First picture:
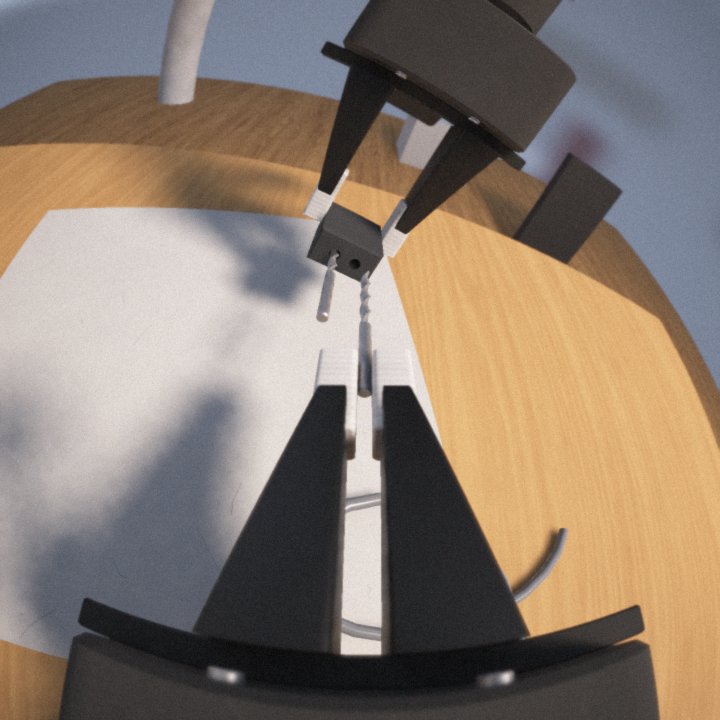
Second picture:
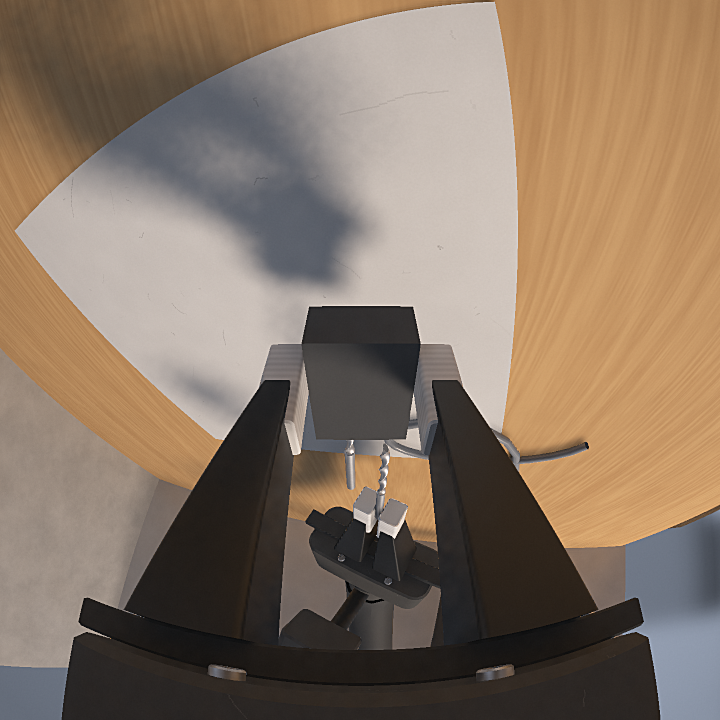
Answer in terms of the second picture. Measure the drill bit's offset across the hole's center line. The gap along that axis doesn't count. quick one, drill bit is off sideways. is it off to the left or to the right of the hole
to the right

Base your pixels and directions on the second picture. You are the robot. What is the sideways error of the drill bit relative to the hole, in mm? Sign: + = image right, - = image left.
+3.8 mm

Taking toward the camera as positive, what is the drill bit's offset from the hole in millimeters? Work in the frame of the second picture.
2.8 mm

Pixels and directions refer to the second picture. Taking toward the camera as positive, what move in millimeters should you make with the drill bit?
-2.8 mm
